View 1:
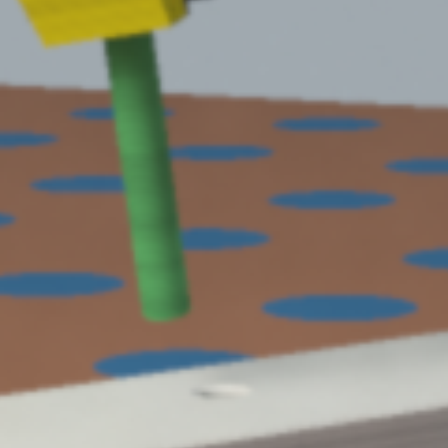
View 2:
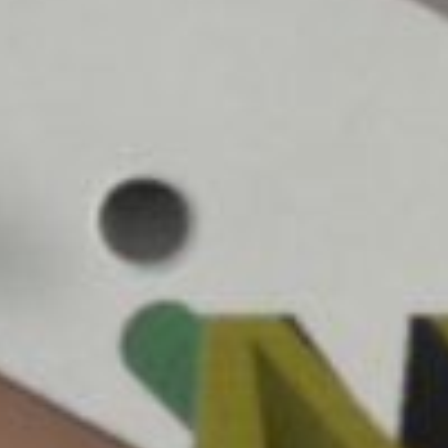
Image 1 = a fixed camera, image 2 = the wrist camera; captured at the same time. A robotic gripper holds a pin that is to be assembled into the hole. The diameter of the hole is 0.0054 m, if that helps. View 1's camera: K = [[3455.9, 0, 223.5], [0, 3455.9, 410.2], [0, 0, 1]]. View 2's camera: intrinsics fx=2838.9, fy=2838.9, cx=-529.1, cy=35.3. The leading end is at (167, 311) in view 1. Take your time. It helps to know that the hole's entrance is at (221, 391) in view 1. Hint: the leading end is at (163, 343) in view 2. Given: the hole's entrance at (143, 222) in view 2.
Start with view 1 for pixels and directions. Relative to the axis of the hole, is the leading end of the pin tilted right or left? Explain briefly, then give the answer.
Leading end at (167, 311)
20 mm back along its center line: (141, 128)
If it were straight, that would be at (164, 117)
The difference has a component of 22.9 px left
At about 9.89 px/mm, that's 22.9 / 9.89 = 2.3 mm
Its rear end leans asin(2.3 / 20) = 7° that way, so its leading end points right
=> Right
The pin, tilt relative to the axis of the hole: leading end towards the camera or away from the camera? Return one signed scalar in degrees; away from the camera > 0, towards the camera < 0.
12
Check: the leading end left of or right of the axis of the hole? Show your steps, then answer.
Leading end at (167, 311), hole at (221, 391)
Gap along the axis ≈ 8.2 mm
Pushed straight in, it lands at (168, 389)
Its miss has a component of 52.9 px left
Scale that way ≈ 9.69 px/mm
Offset = 52.9 / 9.69 = 5.5 mm
=> Left
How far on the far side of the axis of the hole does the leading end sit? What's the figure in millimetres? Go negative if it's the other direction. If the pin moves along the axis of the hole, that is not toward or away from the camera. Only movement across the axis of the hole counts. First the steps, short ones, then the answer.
Leading end at (167, 311), hole at (221, 391)
Gap along the axis ≈ 8.2 mm
Pushed straight in, it lands at (168, 389)
Its miss has a component of 2.6 px away from the camera
Scale that way ≈ 1.91 px/mm
Offset = 2.6 / 1.91 = 1.4 mm
=> 1.4
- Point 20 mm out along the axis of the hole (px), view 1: (219, 198)
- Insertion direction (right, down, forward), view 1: [0.01, 0.98, 0.20]
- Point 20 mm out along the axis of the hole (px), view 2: (137, 287)
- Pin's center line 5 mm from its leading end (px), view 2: (186, 363)
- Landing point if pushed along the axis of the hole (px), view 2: (165, 314)
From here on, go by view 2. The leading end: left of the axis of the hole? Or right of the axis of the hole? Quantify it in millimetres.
Right, 1.4 mm
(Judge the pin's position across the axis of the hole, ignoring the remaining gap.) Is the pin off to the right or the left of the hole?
It's off to the right.
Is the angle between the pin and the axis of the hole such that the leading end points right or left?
Left
